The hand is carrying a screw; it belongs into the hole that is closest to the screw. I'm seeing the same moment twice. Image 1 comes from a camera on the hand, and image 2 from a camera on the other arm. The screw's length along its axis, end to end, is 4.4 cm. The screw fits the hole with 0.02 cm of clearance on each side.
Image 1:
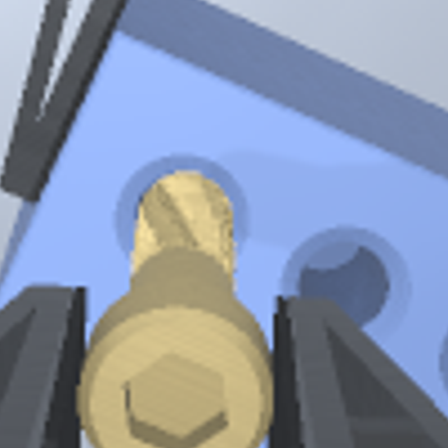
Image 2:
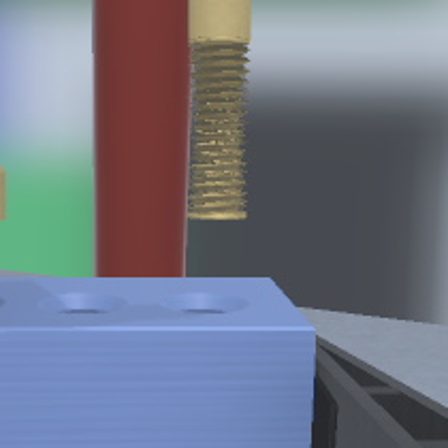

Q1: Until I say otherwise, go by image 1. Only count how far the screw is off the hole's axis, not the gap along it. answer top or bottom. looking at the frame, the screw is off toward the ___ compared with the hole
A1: top

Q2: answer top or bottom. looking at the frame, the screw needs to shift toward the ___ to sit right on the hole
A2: bottom

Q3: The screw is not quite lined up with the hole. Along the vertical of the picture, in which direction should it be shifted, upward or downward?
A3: Downward

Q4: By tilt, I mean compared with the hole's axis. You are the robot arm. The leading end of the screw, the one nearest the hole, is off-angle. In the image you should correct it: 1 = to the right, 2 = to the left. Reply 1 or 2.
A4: 2

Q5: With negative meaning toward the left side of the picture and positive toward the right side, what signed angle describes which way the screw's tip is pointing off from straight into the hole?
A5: +2°

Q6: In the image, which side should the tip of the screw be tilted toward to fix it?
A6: Left

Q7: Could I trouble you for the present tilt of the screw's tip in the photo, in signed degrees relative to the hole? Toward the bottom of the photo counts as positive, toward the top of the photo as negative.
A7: -4°

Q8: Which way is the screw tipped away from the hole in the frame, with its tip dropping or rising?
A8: rising

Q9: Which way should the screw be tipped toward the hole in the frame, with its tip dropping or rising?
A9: dropping
